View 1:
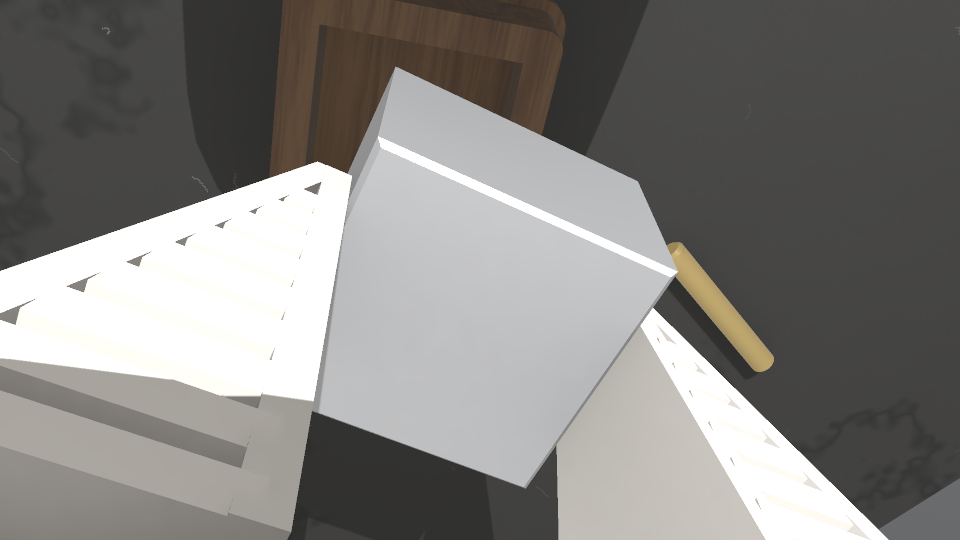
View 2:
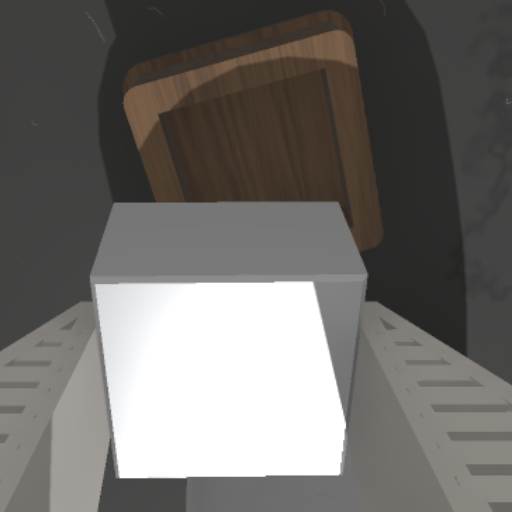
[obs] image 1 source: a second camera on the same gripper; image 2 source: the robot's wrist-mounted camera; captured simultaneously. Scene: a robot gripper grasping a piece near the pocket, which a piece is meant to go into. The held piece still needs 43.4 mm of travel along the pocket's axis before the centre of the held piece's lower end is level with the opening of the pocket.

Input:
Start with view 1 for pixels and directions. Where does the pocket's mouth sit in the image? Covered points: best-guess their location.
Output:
(406, 138)
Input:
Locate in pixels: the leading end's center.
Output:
(461, 233)
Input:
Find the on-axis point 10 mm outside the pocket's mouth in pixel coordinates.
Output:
(403, 160)
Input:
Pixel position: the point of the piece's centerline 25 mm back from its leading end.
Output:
(461, 333)
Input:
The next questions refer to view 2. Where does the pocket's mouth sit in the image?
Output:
(260, 173)
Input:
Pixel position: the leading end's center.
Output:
(226, 297)
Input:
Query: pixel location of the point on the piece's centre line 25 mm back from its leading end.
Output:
(229, 385)
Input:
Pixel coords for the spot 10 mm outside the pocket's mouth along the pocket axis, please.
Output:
(262, 188)
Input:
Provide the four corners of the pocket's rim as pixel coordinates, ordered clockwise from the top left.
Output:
(157, 113), (325, 67), (354, 227), (205, 263)
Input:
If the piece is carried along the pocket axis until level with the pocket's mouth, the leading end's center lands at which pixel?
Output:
(227, 207)
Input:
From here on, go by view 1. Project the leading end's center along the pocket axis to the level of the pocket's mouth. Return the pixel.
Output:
(461, 118)
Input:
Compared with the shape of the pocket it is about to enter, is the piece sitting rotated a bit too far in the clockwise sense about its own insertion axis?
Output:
Yes
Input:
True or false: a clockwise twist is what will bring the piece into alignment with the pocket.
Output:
False
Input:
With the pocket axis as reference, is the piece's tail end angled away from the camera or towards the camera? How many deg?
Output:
towards, 2°
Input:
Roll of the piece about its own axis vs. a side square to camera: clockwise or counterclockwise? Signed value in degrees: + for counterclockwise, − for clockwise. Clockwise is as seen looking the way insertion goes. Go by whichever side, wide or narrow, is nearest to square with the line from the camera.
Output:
-25
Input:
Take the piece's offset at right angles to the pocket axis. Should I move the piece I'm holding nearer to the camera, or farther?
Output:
I should move it farther.
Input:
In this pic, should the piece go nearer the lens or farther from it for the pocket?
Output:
Farther
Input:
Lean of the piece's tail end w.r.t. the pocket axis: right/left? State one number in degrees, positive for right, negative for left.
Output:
0
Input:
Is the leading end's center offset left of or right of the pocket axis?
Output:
right
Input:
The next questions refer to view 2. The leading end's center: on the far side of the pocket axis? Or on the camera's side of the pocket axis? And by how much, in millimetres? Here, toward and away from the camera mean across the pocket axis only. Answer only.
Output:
far side, 7.5 mm
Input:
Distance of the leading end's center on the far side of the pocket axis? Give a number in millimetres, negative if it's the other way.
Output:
7.5
